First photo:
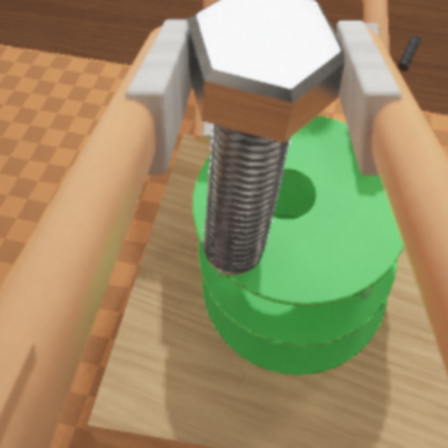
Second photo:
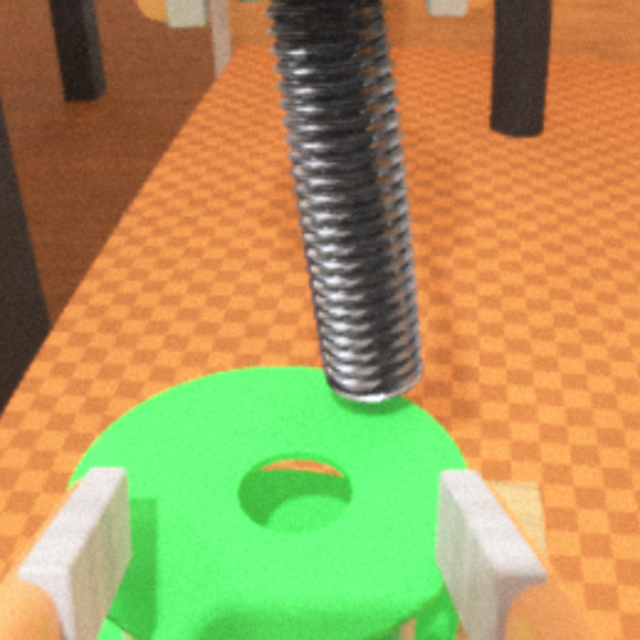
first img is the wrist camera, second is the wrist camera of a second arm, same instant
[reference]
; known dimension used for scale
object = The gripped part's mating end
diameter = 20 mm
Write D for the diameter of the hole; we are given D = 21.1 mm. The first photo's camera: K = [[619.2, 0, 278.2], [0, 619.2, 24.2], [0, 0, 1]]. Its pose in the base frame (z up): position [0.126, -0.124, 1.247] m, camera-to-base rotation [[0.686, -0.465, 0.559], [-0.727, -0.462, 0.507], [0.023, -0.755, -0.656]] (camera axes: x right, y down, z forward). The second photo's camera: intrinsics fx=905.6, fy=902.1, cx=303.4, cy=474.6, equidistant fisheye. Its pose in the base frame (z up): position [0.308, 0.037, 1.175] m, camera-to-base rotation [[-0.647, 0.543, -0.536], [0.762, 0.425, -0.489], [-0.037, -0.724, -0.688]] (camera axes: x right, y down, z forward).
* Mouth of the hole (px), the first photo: (286, 193)
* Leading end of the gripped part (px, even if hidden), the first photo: (234, 245)
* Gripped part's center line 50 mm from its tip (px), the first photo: (248, 152)
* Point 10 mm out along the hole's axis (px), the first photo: (287, 176)
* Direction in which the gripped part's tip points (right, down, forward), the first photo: [-0.13, 0.73, 0.68]
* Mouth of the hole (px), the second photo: (295, 490)
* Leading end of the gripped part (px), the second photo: (374, 375)
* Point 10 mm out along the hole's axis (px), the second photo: (292, 450)
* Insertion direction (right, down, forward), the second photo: [0.04, 0.72, 0.69]
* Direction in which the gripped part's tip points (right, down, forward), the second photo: [0.14, 0.74, 0.66]
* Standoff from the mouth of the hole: 6.9 mm
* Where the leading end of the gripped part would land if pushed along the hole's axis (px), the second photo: (373, 402)
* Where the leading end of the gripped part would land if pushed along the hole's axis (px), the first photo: (234, 257)
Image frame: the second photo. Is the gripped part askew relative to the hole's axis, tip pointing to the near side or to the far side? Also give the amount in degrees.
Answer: Near side, 1.6 degrees
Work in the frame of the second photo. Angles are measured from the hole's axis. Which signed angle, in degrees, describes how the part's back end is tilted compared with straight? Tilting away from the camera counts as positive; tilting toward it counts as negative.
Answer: +1.6°
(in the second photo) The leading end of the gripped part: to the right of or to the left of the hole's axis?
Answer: Right
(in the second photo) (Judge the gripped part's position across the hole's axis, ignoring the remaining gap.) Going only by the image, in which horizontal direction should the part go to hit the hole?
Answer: Leftward
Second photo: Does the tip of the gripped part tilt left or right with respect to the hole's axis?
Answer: Right
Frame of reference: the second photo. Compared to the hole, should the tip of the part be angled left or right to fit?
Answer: Left.
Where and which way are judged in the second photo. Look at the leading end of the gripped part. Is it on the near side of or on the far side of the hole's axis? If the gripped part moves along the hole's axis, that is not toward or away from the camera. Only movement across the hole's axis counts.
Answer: Far side
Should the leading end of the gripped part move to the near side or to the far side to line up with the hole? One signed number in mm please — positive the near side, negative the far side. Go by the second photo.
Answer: 25.2
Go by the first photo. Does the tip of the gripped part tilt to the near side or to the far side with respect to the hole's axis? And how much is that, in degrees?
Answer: Far side, 2.1 degrees
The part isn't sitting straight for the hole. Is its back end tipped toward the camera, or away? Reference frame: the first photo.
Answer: Toward
